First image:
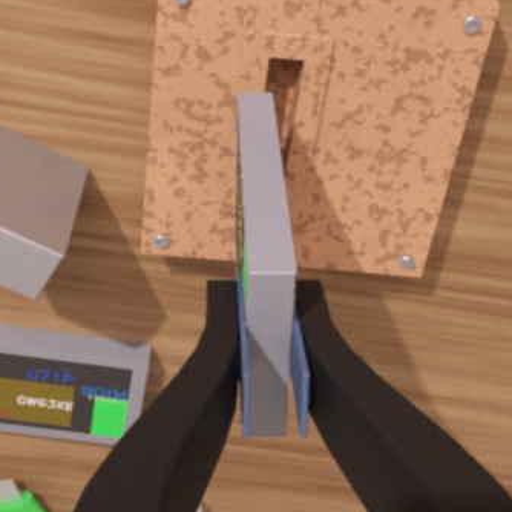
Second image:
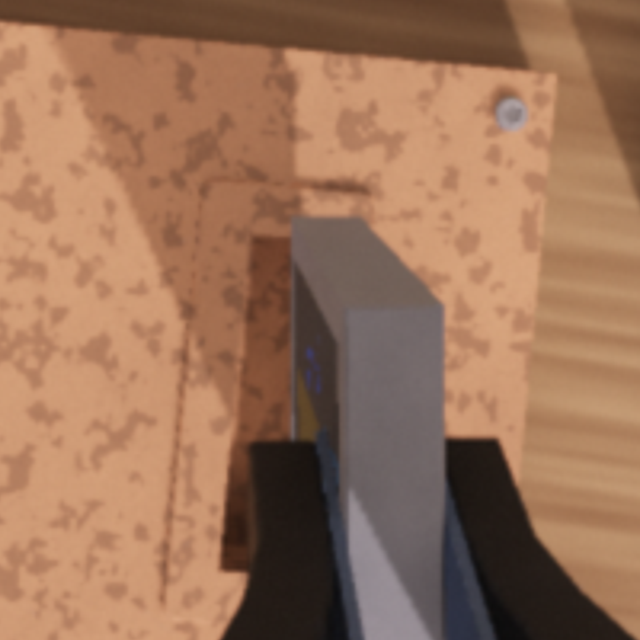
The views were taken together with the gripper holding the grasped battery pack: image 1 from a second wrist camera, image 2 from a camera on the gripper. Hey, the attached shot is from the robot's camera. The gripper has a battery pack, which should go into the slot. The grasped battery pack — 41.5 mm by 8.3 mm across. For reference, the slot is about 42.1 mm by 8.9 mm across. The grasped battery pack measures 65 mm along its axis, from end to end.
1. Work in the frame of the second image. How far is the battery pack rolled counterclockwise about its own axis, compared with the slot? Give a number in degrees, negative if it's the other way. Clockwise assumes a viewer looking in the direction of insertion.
6
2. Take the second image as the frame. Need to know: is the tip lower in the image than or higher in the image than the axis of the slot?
higher
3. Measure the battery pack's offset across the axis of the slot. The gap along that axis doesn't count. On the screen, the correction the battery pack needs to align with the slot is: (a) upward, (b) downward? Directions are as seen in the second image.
(b) downward
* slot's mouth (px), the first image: x=275, y=132
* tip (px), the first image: x=252, y=165
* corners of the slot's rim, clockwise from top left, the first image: x=269, y=57, x=304, y=60, x=281, y=200, x=248, y=197
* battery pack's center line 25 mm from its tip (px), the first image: x=257, y=226
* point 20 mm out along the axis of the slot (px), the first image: x=279, y=175
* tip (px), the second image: x=325, y=389
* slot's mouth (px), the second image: x=269, y=405
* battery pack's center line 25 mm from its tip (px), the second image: x=346, y=441
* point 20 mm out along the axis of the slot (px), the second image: x=281, y=445
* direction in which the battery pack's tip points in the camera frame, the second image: [-0.06, 0.00, 1.00]
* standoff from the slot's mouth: 10 mm
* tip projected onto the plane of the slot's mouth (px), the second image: x=317, y=372
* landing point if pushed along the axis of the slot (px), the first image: x=251, y=145
